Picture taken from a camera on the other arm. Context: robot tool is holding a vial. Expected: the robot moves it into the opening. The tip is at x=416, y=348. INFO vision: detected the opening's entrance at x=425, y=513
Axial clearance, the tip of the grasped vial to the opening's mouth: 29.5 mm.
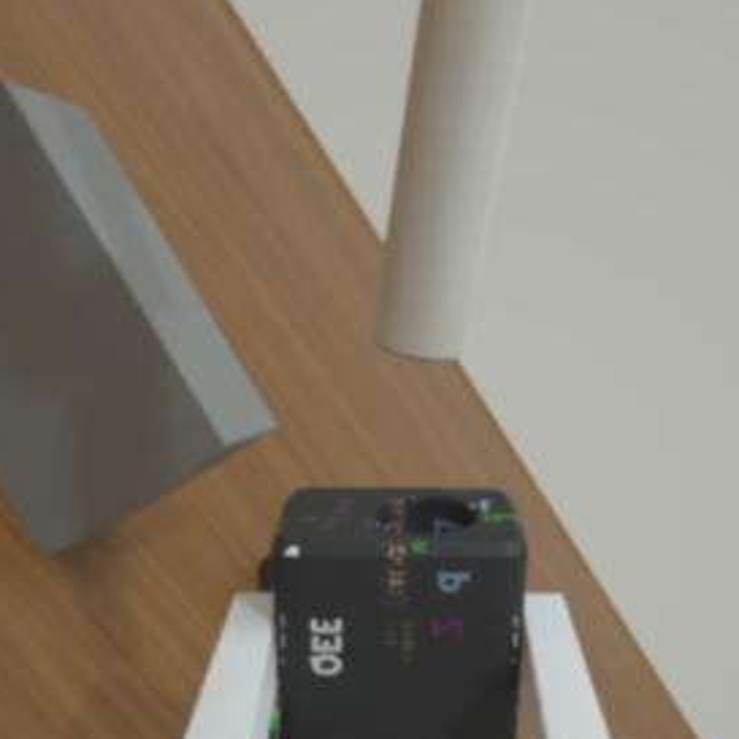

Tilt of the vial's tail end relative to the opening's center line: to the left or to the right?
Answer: Right

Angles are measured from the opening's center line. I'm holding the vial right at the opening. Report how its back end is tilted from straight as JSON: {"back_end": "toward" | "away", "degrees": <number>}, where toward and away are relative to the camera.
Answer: {"back_end": "toward", "degrees": 4.8}

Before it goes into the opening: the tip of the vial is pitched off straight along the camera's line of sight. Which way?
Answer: Away from the lens

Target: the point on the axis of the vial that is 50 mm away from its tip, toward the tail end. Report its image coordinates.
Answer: x=471, y=29

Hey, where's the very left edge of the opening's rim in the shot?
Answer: x=372, y=512

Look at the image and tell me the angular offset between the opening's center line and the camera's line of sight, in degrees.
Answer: 69.7°

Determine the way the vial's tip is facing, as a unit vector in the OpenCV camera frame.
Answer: [-0.18, 0.89, 0.42]

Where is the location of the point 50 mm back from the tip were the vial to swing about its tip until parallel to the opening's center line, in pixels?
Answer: x=420, y=24

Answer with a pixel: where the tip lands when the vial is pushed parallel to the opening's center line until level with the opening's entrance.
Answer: x=414, y=509
